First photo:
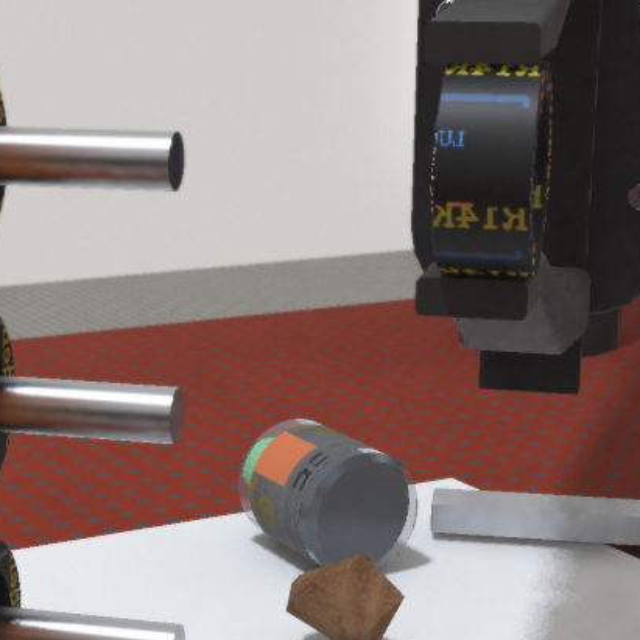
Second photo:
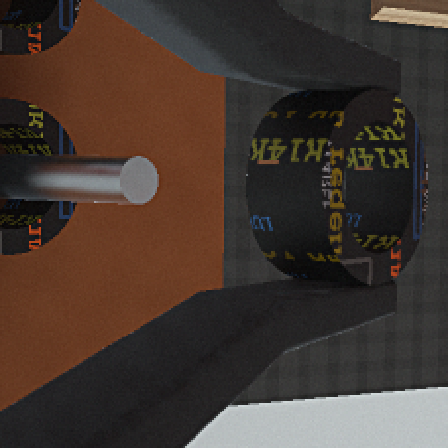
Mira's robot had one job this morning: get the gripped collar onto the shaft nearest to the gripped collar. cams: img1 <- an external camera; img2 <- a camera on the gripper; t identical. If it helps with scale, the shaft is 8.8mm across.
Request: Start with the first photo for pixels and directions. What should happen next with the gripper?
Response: It's lined up and straight, so guide it straight on.
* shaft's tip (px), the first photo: [176, 161]
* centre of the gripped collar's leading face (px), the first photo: [446, 166]
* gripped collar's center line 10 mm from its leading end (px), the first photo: [516, 169]
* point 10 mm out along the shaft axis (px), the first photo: [242, 163]
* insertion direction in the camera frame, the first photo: [-0.96, -0.07, 0.26]
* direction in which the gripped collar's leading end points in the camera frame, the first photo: [-0.96, -0.07, 0.26]
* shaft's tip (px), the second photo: [139, 180]
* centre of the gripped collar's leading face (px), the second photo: [308, 185]
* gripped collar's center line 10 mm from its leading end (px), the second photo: [361, 187]
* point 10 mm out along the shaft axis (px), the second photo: [182, 181]
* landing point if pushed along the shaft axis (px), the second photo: [123, 180]
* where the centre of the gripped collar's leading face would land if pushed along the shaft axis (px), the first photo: [182, 158]
